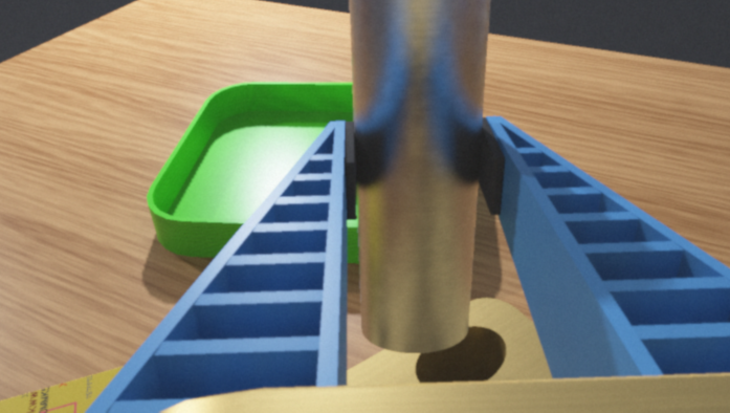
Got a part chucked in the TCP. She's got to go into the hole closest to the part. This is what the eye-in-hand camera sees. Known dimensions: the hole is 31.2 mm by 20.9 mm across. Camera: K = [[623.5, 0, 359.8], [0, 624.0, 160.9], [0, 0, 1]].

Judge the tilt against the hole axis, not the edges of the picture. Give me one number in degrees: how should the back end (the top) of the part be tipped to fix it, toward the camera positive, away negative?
+6°
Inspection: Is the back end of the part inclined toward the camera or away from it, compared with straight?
The back end is inclined 6° away from the camera.
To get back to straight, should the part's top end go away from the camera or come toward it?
Toward
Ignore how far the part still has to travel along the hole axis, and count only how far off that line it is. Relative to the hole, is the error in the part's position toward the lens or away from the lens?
Toward the lens
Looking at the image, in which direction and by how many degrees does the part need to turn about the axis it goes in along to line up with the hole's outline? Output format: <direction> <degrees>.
counterclockwise 32
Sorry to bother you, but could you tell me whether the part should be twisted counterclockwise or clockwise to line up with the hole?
Counterclockwise
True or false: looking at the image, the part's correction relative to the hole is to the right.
True
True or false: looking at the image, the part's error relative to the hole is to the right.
False
